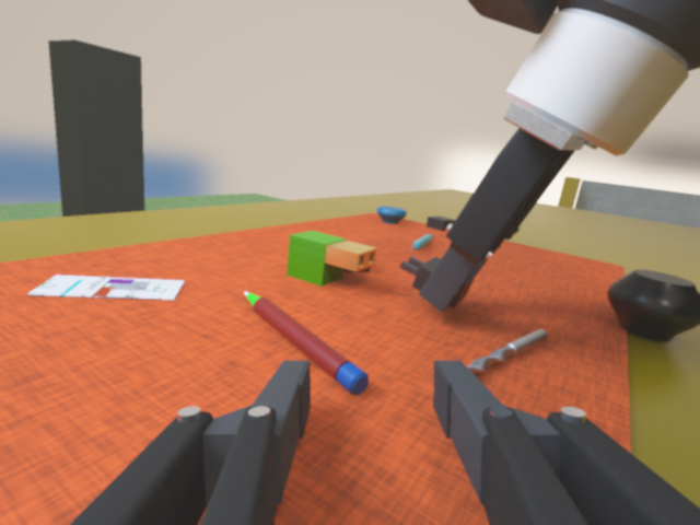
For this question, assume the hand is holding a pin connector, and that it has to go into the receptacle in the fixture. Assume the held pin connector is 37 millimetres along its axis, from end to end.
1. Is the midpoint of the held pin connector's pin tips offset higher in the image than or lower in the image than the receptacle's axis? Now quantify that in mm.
4.5 mm higher
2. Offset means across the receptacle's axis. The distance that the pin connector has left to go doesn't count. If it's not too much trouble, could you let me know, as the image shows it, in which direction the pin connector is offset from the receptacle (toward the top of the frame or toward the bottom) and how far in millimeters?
Toward the top of the frame, 4.5 mm
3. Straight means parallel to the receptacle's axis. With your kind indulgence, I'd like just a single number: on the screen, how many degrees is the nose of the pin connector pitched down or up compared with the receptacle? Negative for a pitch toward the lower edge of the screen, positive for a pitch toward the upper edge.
+12°
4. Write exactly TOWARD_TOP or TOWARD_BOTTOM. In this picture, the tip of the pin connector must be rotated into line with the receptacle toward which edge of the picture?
TOWARD_BOTTOM
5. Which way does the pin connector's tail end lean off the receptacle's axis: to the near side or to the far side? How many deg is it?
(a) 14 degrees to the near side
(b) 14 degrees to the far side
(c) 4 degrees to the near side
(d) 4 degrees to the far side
d
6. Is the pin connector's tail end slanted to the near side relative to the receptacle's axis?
no
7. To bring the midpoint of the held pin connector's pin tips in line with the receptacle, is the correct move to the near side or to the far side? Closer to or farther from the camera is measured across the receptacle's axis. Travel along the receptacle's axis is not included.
near side
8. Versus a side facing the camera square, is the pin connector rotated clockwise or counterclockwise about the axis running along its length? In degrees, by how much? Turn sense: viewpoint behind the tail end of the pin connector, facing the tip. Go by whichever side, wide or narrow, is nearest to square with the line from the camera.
22 degrees counterclockwise
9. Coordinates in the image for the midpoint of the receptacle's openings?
(367, 259)
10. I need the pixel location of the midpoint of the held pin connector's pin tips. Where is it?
(405, 261)
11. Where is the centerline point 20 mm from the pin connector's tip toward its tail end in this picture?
(436, 277)
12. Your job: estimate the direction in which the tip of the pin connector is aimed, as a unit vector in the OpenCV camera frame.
[-0.81, -0.43, 0.39]
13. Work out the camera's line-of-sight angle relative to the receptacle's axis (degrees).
64
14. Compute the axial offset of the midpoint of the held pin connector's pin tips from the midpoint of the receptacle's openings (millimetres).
22.3
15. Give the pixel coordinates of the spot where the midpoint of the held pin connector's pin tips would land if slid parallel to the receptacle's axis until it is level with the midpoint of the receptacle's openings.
(372, 253)
